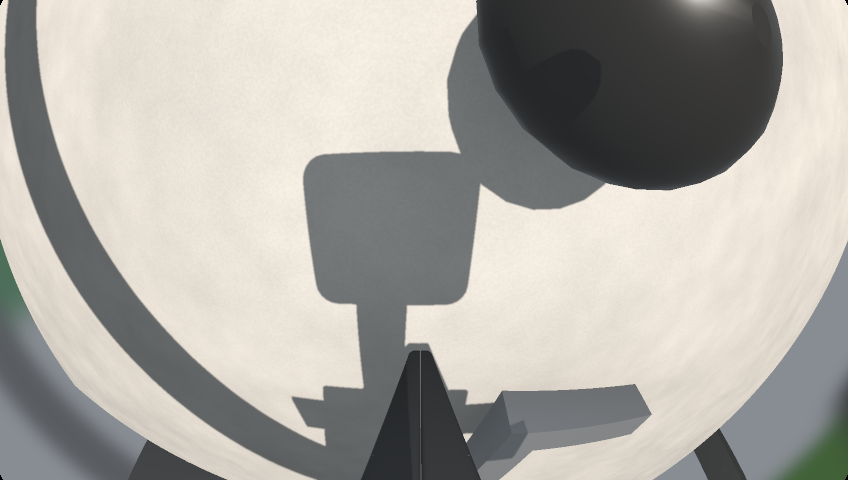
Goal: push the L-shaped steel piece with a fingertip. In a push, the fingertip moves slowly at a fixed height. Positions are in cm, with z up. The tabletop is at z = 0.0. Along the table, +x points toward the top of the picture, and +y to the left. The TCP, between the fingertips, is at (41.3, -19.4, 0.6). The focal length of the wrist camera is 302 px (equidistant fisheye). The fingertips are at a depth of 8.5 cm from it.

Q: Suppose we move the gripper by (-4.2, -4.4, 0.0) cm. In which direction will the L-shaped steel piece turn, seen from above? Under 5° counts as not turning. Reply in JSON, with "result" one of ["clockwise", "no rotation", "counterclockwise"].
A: {"result": "no rotation"}

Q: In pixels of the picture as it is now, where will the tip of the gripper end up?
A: (529, 414)

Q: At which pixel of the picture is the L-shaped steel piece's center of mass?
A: (547, 430)

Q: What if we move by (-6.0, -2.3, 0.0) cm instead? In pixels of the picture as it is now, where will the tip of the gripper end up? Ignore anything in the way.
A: (472, 438)

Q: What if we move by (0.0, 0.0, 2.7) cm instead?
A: (420, 435)

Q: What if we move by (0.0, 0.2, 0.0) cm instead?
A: (414, 354)
